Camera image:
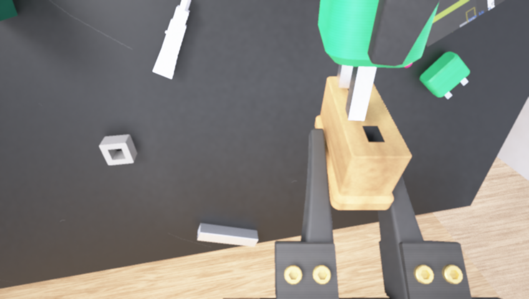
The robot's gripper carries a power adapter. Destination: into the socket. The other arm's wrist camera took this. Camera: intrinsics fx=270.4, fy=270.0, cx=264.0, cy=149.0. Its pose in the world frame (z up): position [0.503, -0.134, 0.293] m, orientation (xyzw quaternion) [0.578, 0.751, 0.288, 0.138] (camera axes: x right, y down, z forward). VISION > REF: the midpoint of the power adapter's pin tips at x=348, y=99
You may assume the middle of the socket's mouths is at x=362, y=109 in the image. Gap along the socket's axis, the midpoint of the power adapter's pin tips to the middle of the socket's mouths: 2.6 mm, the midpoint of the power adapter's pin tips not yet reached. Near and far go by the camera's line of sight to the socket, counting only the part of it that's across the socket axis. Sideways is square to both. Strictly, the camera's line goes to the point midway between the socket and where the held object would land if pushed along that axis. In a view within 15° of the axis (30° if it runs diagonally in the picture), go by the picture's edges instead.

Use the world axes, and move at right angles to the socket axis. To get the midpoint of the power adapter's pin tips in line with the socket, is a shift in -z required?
No

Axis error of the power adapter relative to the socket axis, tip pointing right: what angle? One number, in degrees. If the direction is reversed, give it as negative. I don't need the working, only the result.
4

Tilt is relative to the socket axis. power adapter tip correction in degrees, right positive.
-4

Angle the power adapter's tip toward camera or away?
away

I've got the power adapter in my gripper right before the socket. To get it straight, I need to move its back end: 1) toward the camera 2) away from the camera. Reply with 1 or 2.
1

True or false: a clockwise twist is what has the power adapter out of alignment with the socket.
True

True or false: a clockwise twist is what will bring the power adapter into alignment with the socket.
False

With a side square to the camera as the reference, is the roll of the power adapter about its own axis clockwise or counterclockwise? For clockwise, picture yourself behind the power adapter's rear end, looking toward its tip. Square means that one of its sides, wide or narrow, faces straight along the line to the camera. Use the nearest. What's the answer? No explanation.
Counterclockwise

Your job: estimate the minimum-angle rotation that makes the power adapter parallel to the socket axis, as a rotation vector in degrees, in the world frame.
[-3, 10, 1]

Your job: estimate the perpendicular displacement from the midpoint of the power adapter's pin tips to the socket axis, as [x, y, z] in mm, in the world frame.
[-1.0, 4.3, 2.5]

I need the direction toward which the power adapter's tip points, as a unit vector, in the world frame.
[0.95, 0.30, 0.03]

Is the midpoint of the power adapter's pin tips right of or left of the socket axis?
Left

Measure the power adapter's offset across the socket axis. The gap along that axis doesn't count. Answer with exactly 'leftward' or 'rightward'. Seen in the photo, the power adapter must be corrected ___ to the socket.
rightward

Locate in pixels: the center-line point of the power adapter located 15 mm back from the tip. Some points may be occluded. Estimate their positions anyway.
x=357, y=48

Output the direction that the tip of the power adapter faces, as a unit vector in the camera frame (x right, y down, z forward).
[0.01, 0.82, 0.57]

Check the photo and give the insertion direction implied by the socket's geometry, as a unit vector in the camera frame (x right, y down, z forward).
[0.00, 0.70, 0.71]

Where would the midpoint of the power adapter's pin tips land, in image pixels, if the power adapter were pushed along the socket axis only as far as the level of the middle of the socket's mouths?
x=346, y=106
